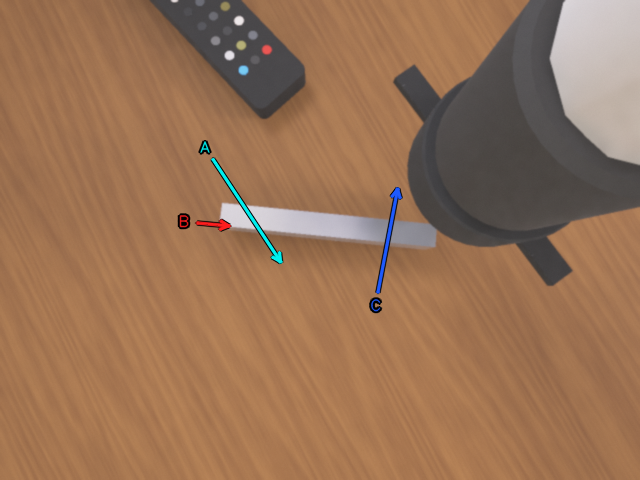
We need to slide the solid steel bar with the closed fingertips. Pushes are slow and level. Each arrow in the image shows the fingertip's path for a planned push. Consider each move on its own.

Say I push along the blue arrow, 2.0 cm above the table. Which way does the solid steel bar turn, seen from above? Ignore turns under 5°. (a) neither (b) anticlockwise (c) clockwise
b

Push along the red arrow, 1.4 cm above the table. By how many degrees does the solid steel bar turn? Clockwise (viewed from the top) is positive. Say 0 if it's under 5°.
0
